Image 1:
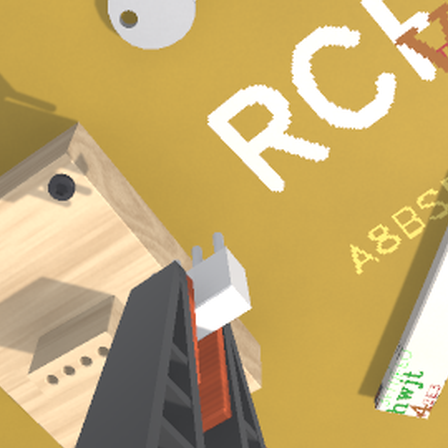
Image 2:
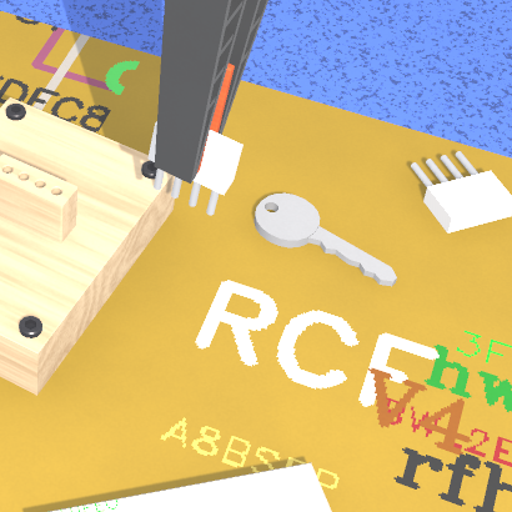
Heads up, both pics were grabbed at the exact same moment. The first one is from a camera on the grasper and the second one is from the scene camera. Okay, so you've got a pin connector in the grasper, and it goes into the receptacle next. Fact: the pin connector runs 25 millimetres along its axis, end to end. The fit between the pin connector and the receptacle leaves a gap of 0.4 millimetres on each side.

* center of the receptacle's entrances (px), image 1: (76, 366)
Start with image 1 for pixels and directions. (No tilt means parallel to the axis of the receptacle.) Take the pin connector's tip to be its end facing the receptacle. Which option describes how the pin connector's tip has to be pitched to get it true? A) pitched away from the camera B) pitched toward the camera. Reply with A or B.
B
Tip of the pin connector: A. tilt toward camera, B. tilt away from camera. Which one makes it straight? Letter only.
A
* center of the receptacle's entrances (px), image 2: (31, 179)
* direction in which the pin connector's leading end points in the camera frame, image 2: [-0.07, 0.72, 0.69]
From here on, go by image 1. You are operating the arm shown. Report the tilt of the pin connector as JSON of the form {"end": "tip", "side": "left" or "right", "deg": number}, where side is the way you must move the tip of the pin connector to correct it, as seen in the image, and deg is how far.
{"end": "tip", "side": "right", "deg": 4.2}
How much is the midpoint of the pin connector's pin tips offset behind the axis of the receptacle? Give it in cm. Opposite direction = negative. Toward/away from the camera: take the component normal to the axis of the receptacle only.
-3.59
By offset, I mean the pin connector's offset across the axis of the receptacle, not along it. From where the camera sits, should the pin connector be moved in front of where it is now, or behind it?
behind
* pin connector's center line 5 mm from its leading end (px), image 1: (187, 269)
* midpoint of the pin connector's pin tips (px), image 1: (186, 256)
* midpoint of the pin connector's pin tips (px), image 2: (183, 199)
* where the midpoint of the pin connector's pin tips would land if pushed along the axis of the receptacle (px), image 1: (187, 247)
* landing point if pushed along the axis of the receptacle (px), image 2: (182, 208)
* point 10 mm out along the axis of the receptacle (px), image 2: (32, 152)
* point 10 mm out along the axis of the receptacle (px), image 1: (69, 395)
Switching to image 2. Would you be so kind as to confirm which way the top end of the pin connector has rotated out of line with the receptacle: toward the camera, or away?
Toward
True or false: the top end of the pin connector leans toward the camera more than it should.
True
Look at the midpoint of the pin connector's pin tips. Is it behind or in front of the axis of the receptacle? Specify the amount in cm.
in front, 0.67 cm
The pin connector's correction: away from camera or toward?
Away from the camera.
